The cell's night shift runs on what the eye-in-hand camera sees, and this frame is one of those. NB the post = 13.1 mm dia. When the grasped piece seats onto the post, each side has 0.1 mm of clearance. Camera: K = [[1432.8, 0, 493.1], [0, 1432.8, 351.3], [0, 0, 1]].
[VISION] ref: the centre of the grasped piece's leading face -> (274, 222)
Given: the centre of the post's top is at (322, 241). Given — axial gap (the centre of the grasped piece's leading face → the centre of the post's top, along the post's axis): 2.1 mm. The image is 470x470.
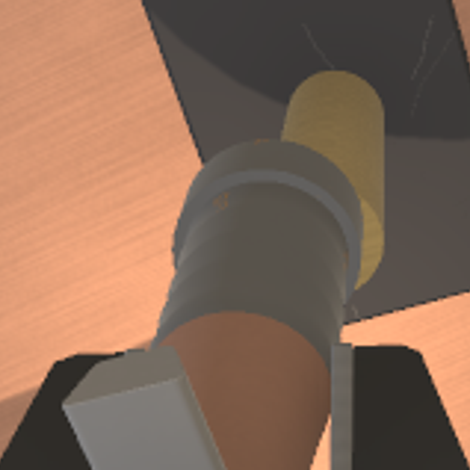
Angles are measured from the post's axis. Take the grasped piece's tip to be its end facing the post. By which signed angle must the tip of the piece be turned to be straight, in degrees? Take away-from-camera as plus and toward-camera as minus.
+4°
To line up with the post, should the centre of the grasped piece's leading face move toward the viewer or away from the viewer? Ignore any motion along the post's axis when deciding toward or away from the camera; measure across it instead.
Away
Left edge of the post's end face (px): (260, 231)
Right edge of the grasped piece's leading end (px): (362, 236)
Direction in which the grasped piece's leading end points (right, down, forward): [-0.05, -0.49, 0.87]
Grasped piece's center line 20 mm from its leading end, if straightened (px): (258, 298)
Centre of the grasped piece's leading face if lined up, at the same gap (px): (321, 248)
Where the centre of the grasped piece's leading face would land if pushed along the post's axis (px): (275, 215)
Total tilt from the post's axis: 4°
